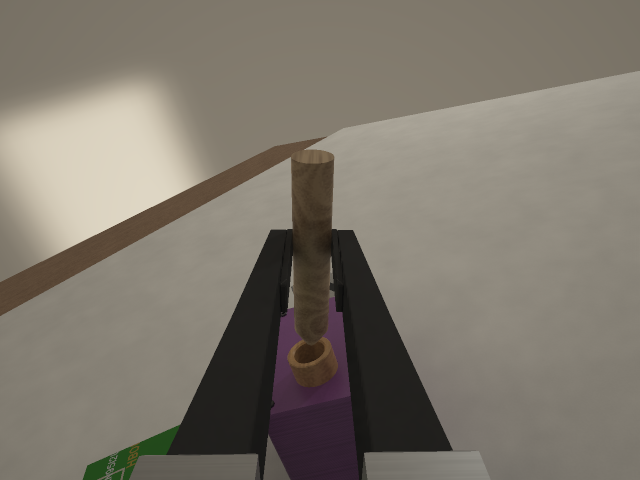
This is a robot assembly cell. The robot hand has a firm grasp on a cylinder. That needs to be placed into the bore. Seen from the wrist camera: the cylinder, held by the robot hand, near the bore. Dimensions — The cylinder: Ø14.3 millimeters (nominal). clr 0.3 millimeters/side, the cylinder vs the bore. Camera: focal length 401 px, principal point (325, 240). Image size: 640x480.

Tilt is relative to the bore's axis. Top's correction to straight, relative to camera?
11.7° away from the camera.

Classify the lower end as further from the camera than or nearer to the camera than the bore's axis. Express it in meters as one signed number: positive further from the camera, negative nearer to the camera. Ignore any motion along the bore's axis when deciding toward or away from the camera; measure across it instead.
-0.0095

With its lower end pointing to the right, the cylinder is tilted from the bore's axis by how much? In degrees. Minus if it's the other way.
-15.3

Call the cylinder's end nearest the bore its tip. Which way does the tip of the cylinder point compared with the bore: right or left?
Left
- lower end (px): (311, 341)
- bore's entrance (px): (308, 350)
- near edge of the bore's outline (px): (312, 360)
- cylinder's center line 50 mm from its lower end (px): (312, 242)
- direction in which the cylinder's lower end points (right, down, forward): [-0.02, 0.86, 0.51]
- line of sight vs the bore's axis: 53.8°
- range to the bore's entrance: 19.4 cm
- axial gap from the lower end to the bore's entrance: 0.0109 m
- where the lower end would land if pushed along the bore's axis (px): (318, 360)
